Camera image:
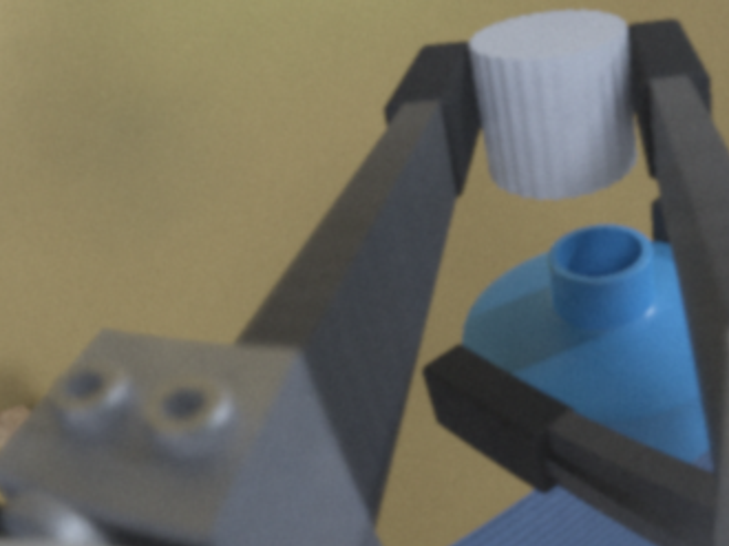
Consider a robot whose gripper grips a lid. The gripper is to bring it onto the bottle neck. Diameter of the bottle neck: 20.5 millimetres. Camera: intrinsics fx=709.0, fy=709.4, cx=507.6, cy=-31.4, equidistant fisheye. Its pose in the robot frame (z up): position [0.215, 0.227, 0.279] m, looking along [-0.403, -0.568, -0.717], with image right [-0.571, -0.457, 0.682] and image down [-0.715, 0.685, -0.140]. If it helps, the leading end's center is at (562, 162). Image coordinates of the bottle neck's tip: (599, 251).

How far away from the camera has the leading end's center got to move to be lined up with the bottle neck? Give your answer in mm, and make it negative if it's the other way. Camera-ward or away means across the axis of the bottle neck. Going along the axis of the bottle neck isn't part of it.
-0.3
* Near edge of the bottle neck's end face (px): (603, 281)

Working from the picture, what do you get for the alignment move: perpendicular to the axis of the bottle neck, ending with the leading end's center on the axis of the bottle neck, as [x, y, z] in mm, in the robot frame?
[-2.2, -2.3, 3.9]

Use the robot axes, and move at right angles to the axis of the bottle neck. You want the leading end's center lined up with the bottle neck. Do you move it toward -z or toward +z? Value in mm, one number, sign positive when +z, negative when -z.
3.9

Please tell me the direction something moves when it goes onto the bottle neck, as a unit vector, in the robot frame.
[-0.85, 0.50, -0.19]
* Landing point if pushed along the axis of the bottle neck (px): (573, 253)
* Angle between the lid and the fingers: 90 degrees
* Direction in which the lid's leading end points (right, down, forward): [0.13, 0.97, 0.19]
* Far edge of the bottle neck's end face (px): (595, 224)
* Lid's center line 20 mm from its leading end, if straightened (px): (550, 59)

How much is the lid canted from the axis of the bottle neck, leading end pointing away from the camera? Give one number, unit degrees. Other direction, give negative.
0
